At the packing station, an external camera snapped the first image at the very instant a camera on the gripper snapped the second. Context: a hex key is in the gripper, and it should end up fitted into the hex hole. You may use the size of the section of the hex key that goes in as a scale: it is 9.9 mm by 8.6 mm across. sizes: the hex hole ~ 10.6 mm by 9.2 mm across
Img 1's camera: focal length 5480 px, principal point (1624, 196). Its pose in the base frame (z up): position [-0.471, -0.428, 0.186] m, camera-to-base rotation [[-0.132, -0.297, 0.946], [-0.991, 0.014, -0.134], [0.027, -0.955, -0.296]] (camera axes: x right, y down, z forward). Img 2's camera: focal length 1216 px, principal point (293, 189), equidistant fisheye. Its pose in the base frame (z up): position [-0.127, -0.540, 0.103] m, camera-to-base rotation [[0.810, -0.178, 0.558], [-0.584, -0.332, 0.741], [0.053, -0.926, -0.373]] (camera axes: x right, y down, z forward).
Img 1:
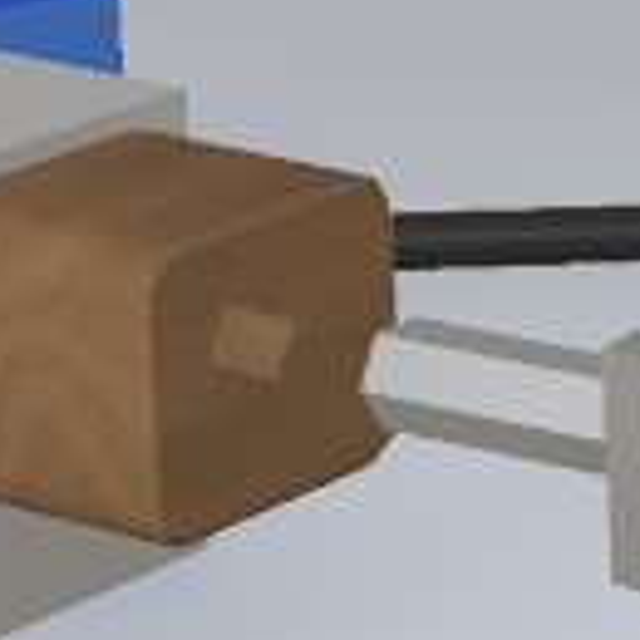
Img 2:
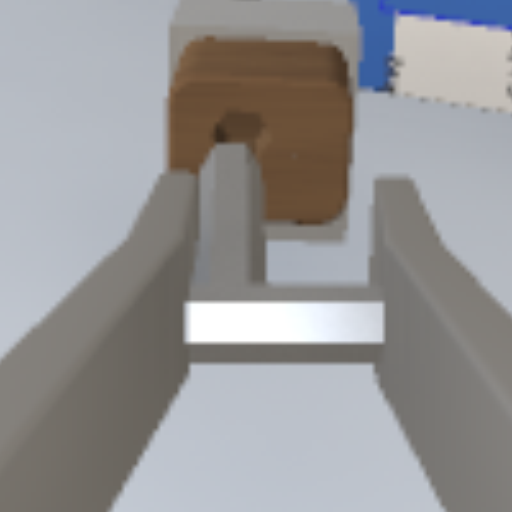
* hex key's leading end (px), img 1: (392, 371)
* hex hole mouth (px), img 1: (252, 338)
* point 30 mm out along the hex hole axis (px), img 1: (529, 400)
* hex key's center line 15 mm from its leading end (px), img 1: (537, 401)
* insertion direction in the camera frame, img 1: [-0.88, -0.16, 0.45]
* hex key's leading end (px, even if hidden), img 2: (231, 167)
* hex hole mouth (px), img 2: (241, 136)
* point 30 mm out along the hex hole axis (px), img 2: (232, 202)
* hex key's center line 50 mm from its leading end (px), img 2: (229, 312)
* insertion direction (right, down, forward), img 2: [0.00, -0.37, 0.93]
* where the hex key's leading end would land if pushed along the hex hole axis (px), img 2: (235, 134)
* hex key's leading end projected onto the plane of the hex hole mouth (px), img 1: (245, 337)
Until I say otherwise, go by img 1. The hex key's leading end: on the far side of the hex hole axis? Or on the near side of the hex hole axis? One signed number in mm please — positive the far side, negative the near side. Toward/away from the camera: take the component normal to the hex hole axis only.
-1.0
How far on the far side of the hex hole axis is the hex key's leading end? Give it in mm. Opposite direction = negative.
-1.0
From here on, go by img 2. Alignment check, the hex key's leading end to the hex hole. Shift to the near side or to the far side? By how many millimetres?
far side, 0.2 mm
